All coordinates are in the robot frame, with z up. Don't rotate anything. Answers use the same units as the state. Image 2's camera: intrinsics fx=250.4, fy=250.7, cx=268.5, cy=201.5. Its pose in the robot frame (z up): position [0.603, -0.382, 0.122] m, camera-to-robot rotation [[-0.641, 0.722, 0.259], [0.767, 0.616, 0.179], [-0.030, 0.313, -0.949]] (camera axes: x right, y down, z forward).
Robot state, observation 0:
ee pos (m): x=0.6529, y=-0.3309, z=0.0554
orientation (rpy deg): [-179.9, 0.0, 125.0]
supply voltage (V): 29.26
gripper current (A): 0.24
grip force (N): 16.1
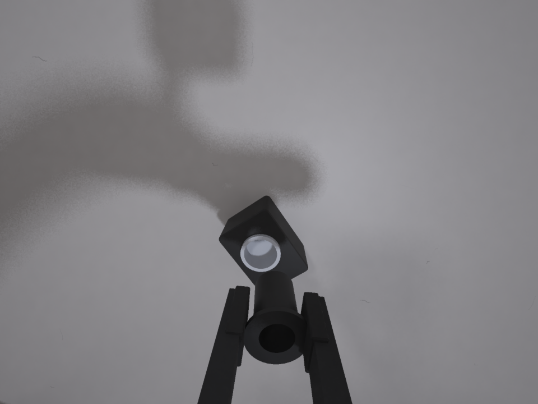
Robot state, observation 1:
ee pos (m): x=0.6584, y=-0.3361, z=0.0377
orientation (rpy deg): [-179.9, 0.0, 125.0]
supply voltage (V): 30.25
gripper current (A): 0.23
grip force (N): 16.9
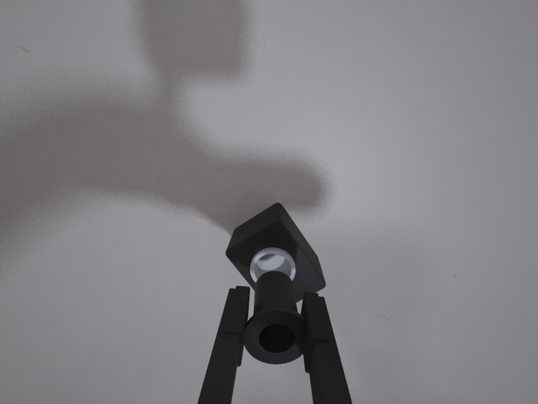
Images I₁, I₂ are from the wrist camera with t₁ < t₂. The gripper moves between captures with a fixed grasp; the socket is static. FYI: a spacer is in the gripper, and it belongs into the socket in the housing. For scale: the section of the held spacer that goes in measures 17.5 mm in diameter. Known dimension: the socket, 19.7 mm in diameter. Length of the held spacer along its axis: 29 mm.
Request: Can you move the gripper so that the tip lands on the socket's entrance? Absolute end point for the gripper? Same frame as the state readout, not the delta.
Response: x=0.6605, y=-0.3356, z=0.0212
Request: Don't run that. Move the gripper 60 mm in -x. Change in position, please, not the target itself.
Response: x=-0.0600, y=0.0000, z=0.0000
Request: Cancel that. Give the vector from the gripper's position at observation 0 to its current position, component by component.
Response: x=0.0055, y=-0.0052, z=-0.0177
